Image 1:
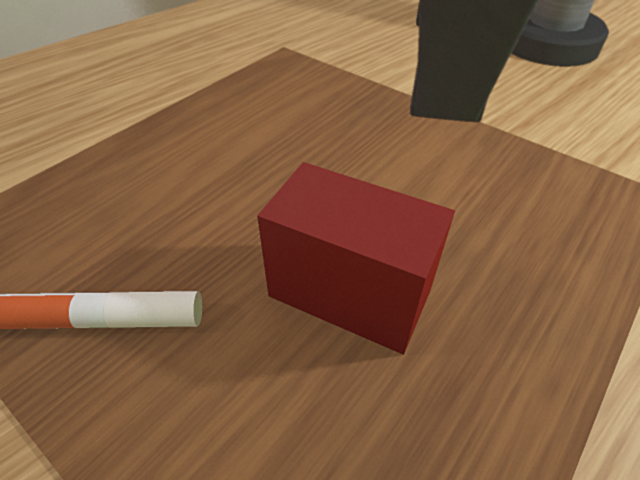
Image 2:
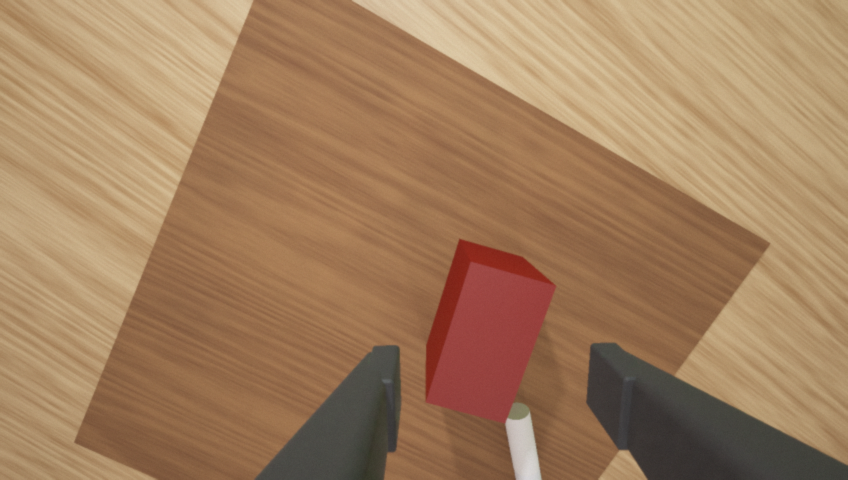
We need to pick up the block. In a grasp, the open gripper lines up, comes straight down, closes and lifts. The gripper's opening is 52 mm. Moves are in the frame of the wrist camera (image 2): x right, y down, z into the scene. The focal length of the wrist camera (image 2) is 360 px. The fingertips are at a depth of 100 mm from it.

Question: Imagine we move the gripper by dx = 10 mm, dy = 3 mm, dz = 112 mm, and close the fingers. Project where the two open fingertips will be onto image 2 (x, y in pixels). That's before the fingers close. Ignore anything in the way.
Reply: [429, 309] and [517, 308]

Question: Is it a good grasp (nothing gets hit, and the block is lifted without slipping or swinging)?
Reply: Yes
